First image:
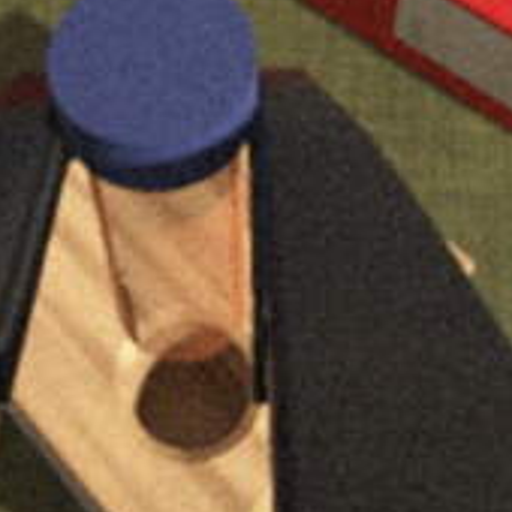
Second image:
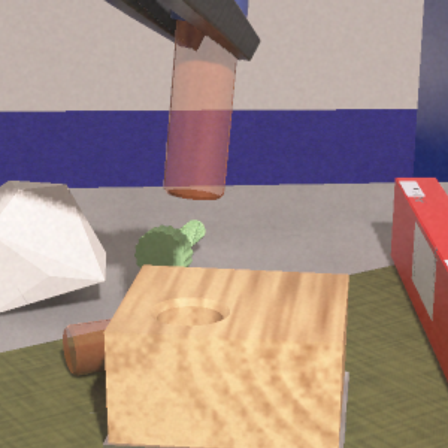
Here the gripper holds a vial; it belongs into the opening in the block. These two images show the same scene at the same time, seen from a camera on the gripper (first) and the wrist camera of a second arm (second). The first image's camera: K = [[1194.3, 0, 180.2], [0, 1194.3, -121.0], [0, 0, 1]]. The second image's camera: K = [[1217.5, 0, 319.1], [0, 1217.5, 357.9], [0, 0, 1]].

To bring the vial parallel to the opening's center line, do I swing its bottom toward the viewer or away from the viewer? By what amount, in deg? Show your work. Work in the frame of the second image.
Bottom at [193, 194]
30 mm back along its center line: [204, 67]
If it were straight, that would be at [192, 67]
The difference has a component of 1.7 px away from the viewer
At about 0.73 px/mm, that's 1.7 / 0.73 = 2.3 mm
Its upper end leans asin(2.3 / 30) = 4° that way, so its bottom points toward the viewer
Answer: away, 4°
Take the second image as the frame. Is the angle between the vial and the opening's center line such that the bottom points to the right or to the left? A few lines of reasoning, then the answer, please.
Bottom at [193, 194]
30 mm back along its center line: [204, 67]
If it were straight, that would be at [192, 67]
The difference has a component of 12.5 px to the right
At about 4.34 px/mm, that's 12.5 / 4.34 = 2.9 mm
Its upper end leans asin(2.9 / 30) = 6° that way, so its bottom points to the left
Answer: left
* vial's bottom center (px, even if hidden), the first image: [181, 301]
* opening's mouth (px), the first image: [189, 380]
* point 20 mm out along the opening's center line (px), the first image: [181, 336]
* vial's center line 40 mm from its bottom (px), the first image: [157, 104]
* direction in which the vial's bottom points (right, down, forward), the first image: [0.05, 0.69, 0.72]
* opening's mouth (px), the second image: [190, 311]
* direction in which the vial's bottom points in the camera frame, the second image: [-0.12, 0.95, 0.30]
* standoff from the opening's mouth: 29.9 mm
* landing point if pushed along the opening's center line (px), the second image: [194, 311]
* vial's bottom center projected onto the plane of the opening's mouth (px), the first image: [193, 372]
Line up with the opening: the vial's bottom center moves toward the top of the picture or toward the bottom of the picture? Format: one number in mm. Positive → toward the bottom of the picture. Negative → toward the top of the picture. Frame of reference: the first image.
+1.0
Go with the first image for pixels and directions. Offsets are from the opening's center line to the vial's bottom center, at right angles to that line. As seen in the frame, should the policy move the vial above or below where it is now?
Below
